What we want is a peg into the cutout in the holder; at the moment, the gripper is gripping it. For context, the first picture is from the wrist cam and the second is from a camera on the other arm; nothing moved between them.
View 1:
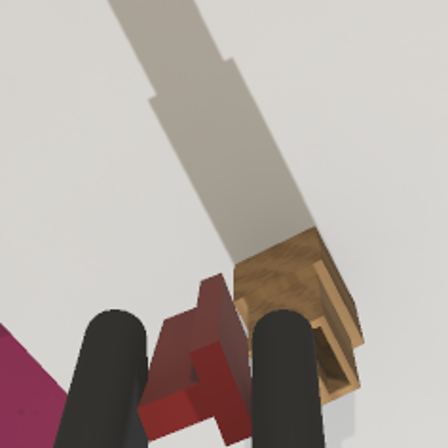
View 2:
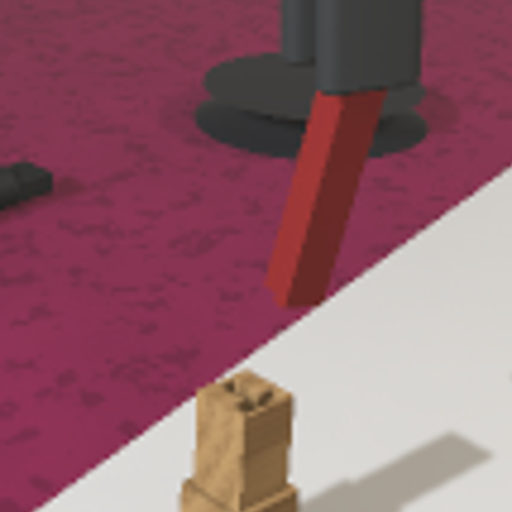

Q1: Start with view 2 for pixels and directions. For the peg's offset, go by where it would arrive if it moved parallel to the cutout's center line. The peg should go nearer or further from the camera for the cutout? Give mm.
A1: Nearer, 20.9 mm.
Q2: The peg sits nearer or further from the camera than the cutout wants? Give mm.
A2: Further, 20.9 mm.
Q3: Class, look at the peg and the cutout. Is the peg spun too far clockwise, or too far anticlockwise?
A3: clockwise
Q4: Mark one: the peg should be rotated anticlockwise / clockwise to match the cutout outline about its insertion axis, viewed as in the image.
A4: anticlockwise
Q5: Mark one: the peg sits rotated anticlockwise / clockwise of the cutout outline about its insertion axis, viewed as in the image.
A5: clockwise
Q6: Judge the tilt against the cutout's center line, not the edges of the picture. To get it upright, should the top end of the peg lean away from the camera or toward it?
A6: toward
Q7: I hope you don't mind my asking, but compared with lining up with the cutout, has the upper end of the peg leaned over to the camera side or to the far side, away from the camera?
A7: Far side
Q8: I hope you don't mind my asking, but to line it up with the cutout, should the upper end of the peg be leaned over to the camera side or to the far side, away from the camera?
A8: Camera side
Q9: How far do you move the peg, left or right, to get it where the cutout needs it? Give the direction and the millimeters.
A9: 7.3 mm left
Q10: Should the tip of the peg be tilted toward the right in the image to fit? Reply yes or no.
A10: yes
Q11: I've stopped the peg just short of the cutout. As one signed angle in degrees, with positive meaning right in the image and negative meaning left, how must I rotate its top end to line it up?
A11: -11°
